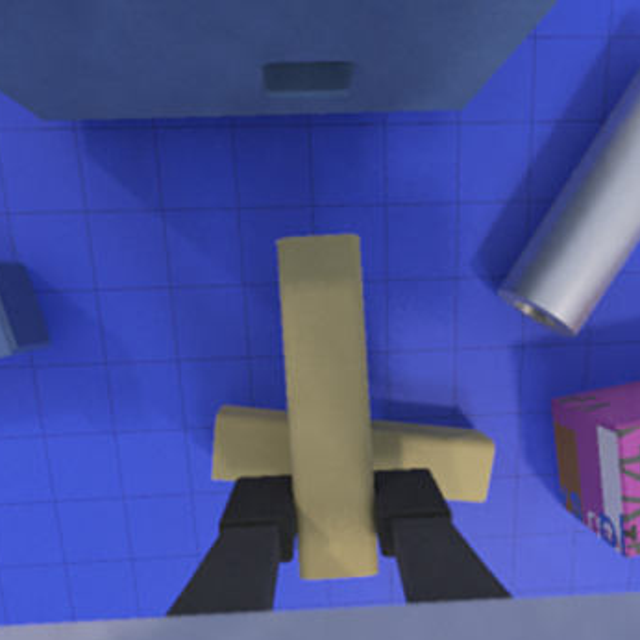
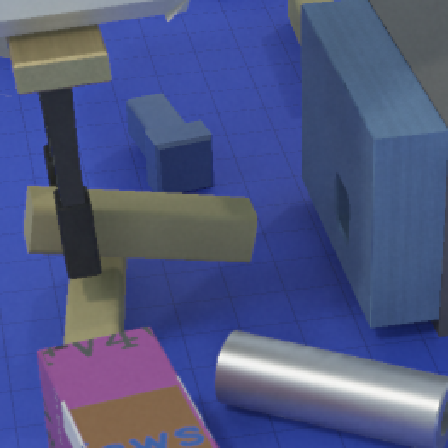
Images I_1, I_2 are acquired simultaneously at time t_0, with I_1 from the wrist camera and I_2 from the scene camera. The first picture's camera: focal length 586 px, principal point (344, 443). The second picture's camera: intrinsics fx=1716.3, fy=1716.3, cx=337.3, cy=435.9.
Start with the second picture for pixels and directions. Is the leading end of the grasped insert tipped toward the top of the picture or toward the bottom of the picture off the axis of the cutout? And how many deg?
Down, 9°
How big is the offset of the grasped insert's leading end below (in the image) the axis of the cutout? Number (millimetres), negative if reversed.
2
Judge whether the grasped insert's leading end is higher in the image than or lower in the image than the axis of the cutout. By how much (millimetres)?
Lower, 2 mm
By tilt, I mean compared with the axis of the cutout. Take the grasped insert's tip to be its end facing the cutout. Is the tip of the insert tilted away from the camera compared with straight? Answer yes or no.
yes
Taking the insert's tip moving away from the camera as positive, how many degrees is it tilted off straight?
6°
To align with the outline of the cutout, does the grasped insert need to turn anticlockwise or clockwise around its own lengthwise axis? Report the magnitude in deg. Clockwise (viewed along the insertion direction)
Clockwise, 3°
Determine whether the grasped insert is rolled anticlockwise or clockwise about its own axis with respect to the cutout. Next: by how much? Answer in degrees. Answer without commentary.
Anticlockwise, 3°
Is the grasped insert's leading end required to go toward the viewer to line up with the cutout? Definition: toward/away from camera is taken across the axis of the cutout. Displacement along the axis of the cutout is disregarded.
Yes
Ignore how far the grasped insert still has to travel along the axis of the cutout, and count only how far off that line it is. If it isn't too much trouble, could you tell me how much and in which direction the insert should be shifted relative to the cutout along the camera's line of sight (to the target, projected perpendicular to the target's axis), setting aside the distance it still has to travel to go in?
1 mm toward the camera
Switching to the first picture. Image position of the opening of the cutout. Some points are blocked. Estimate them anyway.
(309, 81)
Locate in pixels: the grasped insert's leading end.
(318, 247)
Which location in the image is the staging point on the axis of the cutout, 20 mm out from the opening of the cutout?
(316, 225)
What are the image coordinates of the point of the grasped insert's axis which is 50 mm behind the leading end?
(337, 552)
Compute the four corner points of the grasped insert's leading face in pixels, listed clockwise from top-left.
(275, 238), (360, 233), (356, 255), (282, 259)
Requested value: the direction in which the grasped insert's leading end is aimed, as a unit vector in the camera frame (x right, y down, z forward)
[-0.06, -1.00, -0.06]
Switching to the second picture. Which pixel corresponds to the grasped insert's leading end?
(248, 230)
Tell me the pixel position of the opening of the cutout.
(342, 209)
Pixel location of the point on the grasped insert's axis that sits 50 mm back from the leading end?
(38, 219)
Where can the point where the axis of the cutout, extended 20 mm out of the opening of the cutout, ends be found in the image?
(260, 218)
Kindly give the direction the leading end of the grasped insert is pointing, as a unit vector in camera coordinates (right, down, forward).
[0.95, 0.01, 0.31]
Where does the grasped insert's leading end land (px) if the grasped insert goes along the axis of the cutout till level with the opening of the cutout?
(342, 218)
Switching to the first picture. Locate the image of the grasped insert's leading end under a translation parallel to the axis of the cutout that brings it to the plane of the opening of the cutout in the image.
(310, 87)
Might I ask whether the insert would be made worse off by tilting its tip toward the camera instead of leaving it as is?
No
